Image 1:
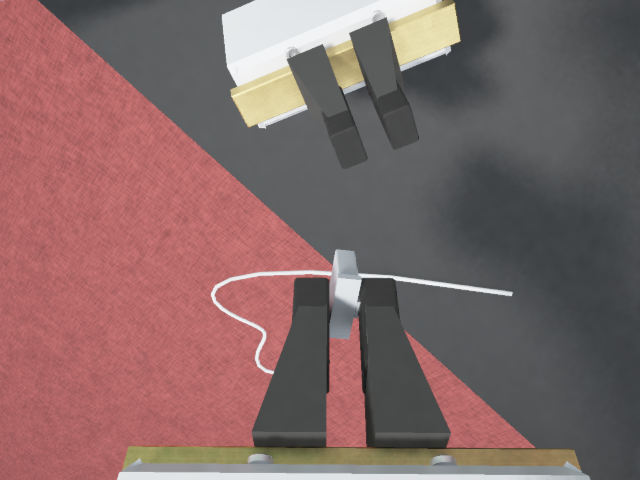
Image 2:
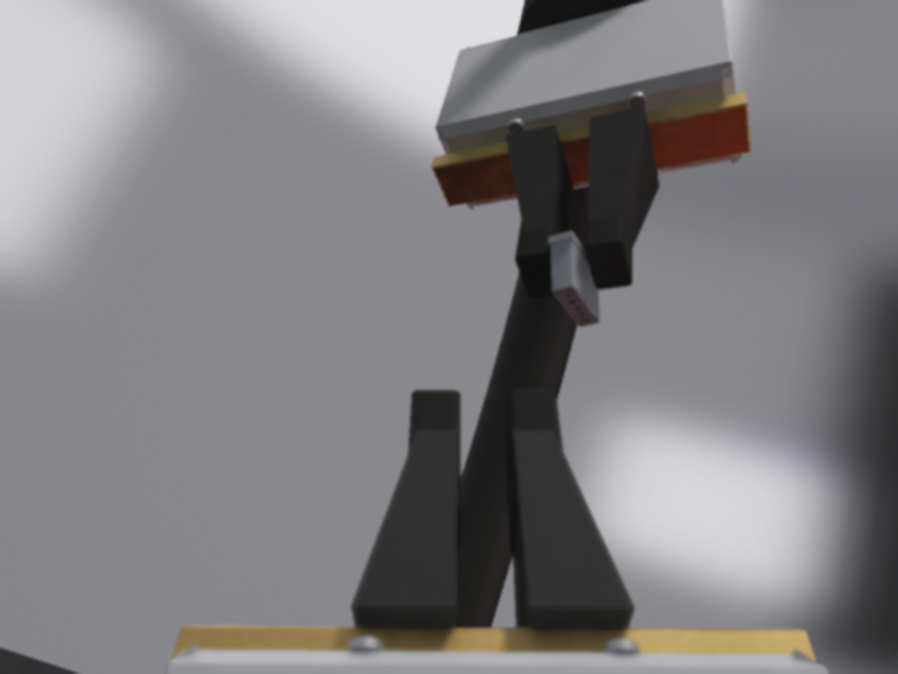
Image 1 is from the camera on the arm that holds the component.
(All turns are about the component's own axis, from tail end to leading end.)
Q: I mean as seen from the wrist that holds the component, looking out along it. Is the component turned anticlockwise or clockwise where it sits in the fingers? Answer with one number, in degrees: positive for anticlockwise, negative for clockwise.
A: -8
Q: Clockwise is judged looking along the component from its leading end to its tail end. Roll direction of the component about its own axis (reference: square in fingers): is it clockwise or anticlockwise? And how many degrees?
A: 8 deg anticlockwise
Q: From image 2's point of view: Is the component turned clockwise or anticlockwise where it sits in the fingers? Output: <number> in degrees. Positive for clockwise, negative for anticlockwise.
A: -8
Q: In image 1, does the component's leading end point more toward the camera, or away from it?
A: away
